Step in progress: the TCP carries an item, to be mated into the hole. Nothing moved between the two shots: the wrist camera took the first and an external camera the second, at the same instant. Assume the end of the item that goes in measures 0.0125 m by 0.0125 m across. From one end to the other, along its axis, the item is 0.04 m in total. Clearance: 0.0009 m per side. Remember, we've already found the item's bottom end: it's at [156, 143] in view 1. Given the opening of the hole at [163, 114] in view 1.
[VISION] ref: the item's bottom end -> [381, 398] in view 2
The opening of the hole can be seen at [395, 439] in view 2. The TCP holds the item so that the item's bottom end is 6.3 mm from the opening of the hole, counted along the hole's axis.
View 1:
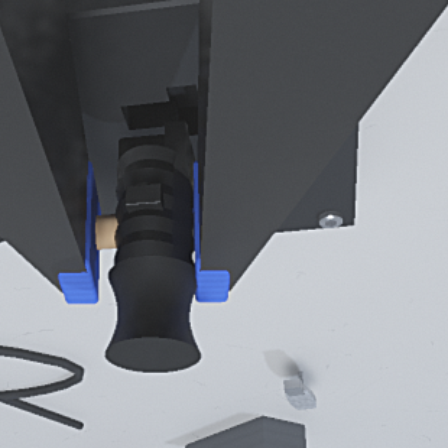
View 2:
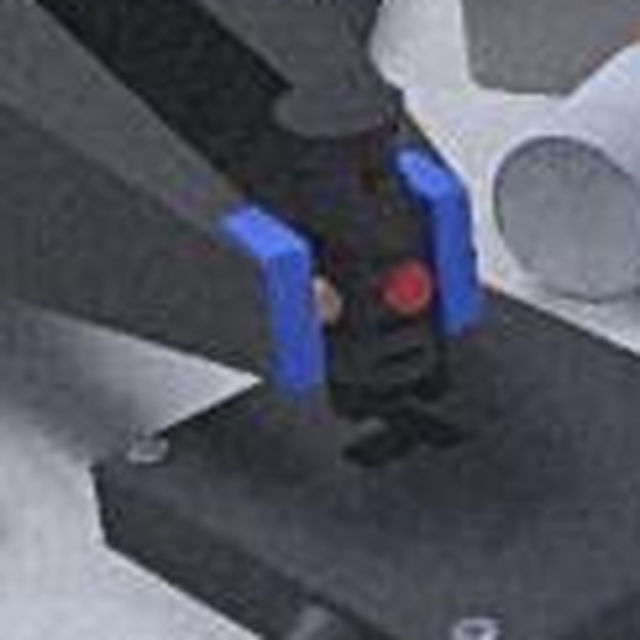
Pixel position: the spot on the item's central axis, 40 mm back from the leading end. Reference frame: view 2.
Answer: [340, 108]
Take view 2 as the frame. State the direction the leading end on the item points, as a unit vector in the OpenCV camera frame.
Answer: [0.10, 0.84, 0.53]
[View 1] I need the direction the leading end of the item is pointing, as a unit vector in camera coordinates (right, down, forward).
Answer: [-0.01, -0.93, 0.36]
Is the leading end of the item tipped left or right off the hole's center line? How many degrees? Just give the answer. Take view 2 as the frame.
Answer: Right, 1°
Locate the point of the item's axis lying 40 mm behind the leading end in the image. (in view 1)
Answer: [153, 353]
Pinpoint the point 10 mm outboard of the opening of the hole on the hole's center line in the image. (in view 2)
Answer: [386, 369]
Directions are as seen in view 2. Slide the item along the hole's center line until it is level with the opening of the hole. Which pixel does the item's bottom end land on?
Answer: [386, 442]
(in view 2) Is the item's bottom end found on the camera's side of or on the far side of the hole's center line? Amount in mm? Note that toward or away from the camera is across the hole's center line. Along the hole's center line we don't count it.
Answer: 0 mm
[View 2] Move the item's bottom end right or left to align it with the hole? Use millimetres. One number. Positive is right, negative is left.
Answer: 1
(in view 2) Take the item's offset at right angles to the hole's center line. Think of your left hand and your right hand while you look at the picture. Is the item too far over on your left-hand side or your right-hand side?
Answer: It's too far over on the left-hand side.
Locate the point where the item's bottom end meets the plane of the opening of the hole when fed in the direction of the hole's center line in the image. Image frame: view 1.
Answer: [156, 114]
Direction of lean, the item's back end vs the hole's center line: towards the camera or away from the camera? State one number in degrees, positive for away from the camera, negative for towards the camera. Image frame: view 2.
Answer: -1
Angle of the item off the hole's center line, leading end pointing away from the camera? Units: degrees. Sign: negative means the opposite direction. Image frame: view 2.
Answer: 1
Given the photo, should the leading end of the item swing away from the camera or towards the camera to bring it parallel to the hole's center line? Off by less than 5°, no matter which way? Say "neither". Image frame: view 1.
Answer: neither
